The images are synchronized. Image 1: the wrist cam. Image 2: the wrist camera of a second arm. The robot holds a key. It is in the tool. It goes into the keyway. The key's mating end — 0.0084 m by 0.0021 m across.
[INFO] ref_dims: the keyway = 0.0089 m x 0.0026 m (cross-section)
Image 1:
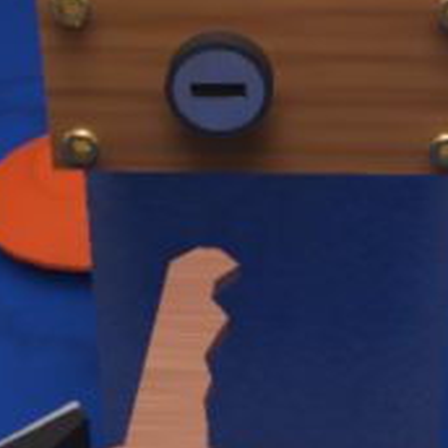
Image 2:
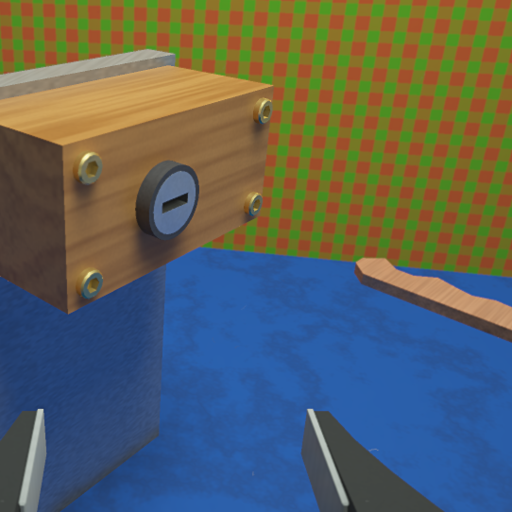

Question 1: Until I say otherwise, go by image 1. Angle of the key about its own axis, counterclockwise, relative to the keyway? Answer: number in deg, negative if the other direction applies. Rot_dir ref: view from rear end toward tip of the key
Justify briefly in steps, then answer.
Across its tip, its midline runs from (198, 255) to (218, 255)
Matched to the keyway, that would run from (198, 255) to (218, 255)
So it's rolled about 0°
Final answer: 0
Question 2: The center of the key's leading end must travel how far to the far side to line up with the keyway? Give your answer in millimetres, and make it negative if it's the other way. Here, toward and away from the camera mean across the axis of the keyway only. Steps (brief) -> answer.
Image 1: tip at (208, 255), keyway at (218, 90)
Image 2: tip at (358, 265), keyway at (175, 202)
Let g be the gap along the axis, d the offset away from image 1's camera, and s the offset to the right in image 1
s ≈ 1.9 mm
In image 1 it looks 20.4 mm out along the axis: 0.48 g + 0.88 d - 0.01 s = 20.4
In image 2 it looks 35.5 mm out along the axis: 0.82 g + 0.19 d + 0.54 s = 35.5
Solving: g = 42.0 mm, d = 0.3 mm
Final answer: -0.3
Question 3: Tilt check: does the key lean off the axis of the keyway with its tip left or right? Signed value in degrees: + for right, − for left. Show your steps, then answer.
Tip at (208, 255)
20 mm back along its center line: (185, 368)
If it were straight, that would be at (192, 368)
The difference has a component of 7.2 px left
At about 9.26 px/mm, that's 7.2 / 9.26 = 0.8 mm
Its rear end leans asin(0.8 / 20) = 2° that way, so its tip points right
Final answer: 2
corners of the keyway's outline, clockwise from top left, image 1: (190, 83), (246, 83), (246, 98), (191, 97)
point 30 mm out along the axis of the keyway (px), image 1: (202, 196)
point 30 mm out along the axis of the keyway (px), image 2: (294, 245)
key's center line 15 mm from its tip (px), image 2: (440, 295)
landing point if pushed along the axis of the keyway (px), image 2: (180, 202)
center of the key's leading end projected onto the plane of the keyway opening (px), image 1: (230, 93)
